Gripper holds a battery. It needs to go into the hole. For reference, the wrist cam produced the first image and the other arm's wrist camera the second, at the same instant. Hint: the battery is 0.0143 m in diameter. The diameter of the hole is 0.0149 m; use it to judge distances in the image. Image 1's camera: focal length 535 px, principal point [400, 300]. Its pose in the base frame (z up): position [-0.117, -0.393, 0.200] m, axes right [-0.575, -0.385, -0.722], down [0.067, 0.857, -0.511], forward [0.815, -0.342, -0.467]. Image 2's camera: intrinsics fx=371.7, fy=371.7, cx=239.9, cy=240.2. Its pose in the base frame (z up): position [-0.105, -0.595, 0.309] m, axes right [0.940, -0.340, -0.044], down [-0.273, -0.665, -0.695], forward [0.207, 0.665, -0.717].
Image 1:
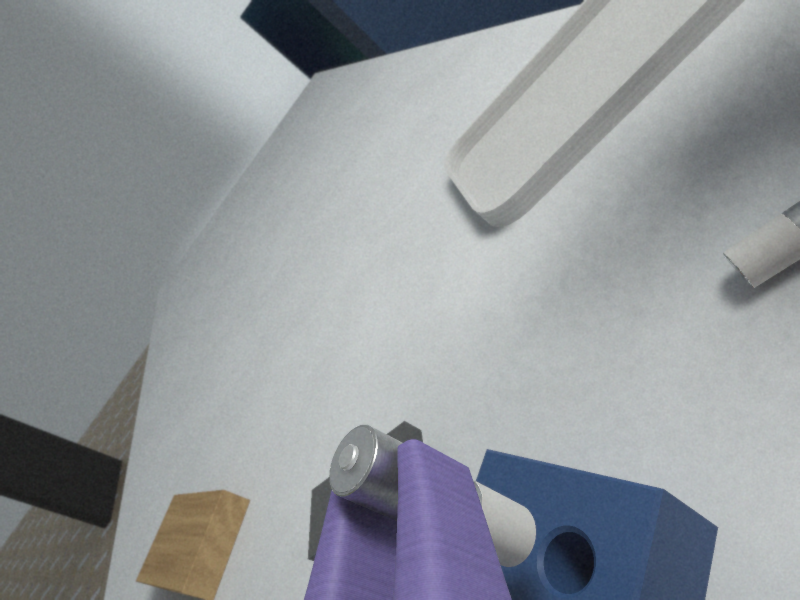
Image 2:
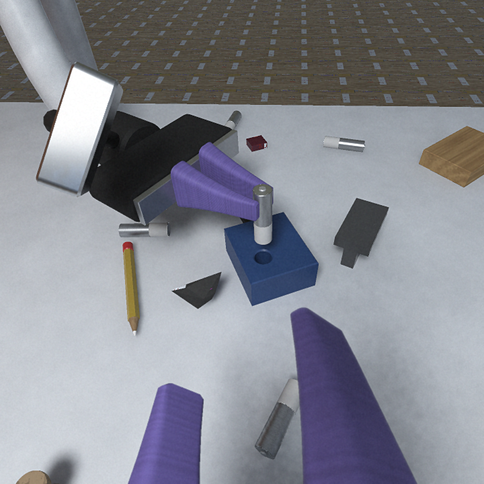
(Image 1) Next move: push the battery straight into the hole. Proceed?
Yes. It's lined up and straight, so push it straight in.
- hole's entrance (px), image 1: [565, 560]
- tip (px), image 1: [511, 534]
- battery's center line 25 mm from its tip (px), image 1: [439, 500]
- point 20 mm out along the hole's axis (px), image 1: [516, 536]
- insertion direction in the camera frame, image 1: [0.72, 0.51, 0.47]
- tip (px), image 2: [263, 238]
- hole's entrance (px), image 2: [263, 256]
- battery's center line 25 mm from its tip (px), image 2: [262, 215]
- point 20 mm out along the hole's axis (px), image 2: [263, 240]
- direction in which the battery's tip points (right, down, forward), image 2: [0.05, 0.70, 0.71]
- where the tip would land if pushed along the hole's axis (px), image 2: [263, 256]
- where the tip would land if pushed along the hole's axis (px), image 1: [564, 560]

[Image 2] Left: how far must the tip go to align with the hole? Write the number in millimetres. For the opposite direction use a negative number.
0.1

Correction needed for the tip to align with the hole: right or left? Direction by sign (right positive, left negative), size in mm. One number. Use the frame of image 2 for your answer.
-0.1
